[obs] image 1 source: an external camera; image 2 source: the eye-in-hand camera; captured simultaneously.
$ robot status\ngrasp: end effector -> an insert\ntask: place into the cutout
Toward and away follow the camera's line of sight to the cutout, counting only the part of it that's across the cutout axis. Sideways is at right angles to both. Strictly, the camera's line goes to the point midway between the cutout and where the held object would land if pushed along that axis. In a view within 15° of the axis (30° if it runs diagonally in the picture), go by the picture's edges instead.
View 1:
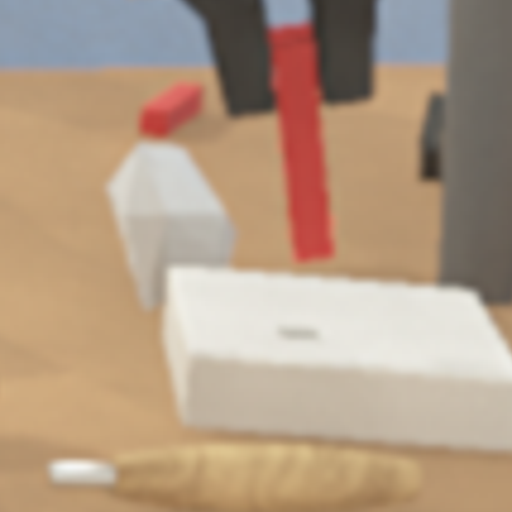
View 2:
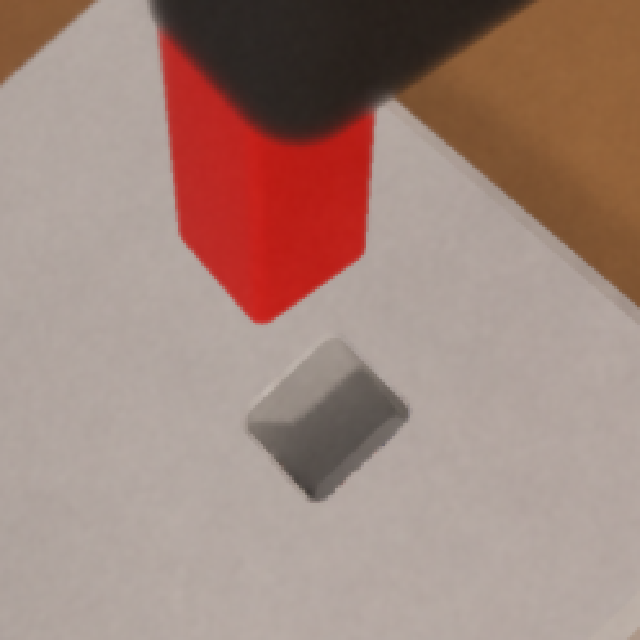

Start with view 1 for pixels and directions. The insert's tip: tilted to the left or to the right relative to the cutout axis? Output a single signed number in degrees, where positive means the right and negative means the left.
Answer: 10.6
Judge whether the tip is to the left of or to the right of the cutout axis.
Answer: right
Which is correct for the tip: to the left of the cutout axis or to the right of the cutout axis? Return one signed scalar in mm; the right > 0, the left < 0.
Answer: 0.6
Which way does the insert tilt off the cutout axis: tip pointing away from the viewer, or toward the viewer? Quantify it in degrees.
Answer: 17.5° away
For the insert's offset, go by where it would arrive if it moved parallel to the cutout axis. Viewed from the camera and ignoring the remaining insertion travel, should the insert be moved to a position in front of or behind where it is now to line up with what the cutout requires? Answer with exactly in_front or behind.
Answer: behind
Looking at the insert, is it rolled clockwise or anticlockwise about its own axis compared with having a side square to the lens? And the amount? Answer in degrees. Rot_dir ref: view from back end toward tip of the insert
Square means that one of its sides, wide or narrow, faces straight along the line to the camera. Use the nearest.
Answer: Unclear from this view: somewhere between 3.0° clockwise and 51.0° anticlockwise. I'd look again from closer, or from another side.
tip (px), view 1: (313, 251)
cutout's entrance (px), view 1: (300, 333)
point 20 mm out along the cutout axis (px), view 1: (312, 222)
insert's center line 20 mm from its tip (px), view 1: (302, 148)
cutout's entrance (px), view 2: (324, 415)
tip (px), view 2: (271, 242)
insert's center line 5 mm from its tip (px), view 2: (271, 191)
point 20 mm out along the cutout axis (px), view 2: (187, 254)
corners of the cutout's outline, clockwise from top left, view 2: (238, 418), (333, 329), (413, 412), (314, 505)
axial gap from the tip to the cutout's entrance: 15.7 mm
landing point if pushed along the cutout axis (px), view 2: (369, 369)
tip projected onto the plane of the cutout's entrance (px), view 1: (303, 339)
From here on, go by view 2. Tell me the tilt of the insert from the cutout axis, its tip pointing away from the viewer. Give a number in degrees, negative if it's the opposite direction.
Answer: 12.1
